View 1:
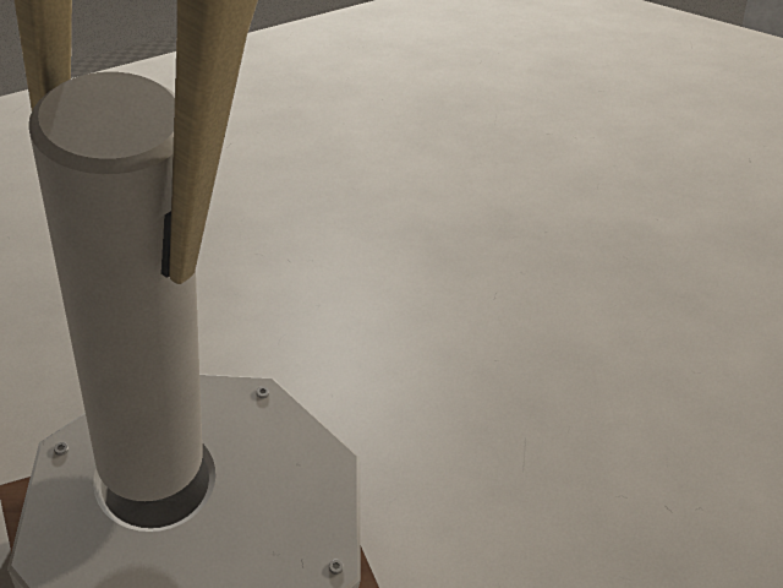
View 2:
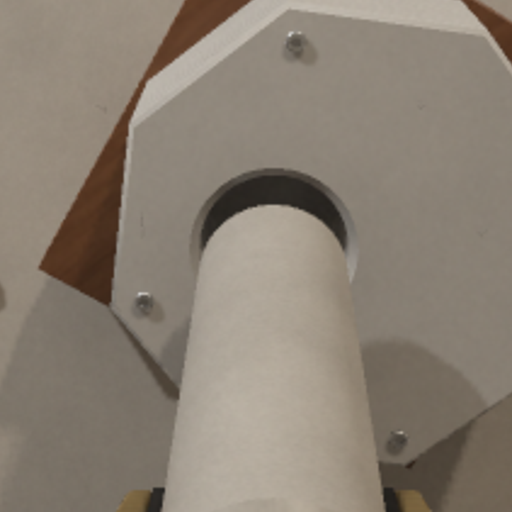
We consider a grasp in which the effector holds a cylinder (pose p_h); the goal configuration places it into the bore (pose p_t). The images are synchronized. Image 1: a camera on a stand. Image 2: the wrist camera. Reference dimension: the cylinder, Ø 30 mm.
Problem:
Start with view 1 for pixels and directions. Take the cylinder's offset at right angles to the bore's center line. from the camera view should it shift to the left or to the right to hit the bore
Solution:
to the right
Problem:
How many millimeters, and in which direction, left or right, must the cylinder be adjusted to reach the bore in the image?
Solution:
0.9 mm, right
